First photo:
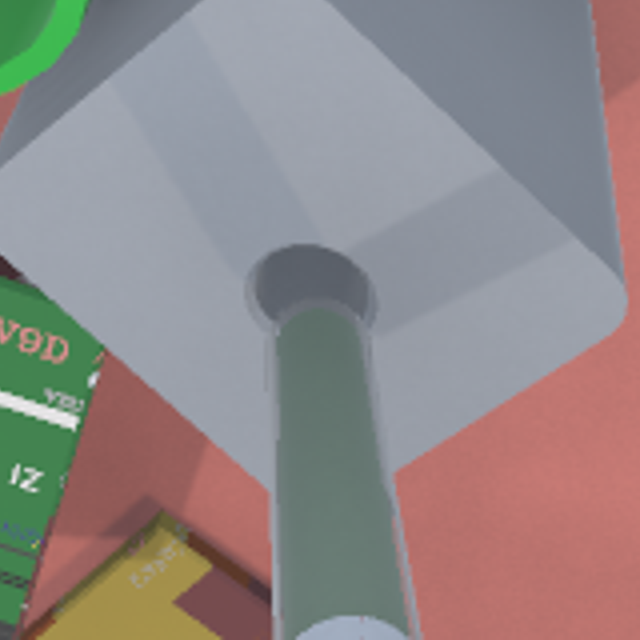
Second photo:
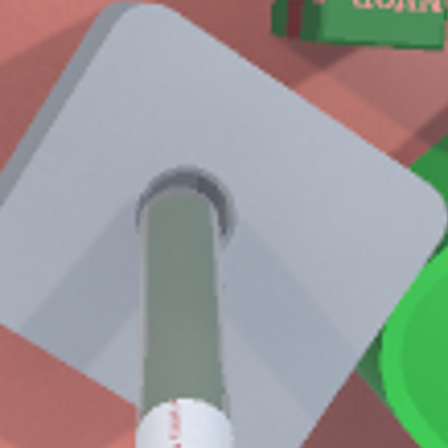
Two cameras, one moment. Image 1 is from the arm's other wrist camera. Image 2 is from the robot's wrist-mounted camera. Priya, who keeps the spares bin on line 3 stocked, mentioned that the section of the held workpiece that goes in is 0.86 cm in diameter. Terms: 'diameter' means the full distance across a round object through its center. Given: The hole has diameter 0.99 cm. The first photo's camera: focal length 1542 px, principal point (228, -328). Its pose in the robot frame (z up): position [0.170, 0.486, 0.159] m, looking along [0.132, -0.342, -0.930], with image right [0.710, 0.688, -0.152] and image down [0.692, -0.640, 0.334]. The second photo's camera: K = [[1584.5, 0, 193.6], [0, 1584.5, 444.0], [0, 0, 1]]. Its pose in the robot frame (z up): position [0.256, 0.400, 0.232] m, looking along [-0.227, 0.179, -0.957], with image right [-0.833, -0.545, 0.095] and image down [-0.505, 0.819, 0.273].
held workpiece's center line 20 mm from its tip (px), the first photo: (330, 474)
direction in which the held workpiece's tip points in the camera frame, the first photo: [0.01, -0.02, 1.00]
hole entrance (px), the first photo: (310, 298)

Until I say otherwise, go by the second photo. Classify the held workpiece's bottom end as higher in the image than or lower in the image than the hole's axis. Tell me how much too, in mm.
0 mm
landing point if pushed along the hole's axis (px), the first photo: (322, 306)
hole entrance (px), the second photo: (186, 217)

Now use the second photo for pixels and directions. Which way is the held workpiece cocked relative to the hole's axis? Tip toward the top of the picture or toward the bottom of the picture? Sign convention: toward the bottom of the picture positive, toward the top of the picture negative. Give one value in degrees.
-20

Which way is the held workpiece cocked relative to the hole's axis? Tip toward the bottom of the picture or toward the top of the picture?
up
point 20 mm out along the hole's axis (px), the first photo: (282, 493)
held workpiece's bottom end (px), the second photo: (179, 218)
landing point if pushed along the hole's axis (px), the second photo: (176, 213)
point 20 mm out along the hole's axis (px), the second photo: (204, 244)
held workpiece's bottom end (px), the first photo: (317, 343)

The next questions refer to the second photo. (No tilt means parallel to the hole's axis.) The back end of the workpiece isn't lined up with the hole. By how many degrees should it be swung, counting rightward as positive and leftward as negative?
+4°

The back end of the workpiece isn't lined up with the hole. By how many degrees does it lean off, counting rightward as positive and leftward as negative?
-4°
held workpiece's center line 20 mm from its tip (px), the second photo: (181, 311)
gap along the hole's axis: 4 mm
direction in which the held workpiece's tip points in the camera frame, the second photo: [-0.02, -0.58, 0.81]

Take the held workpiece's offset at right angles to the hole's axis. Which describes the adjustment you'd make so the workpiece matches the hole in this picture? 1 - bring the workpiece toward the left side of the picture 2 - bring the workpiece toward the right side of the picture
2

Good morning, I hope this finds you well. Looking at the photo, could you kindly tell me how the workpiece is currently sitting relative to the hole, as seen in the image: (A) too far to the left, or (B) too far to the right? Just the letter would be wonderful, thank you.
A

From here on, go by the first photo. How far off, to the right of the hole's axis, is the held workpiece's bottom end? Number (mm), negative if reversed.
1

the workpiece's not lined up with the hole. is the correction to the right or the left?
to the left

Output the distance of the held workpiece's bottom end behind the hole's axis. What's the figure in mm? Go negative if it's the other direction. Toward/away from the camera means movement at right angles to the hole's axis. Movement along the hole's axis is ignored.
1
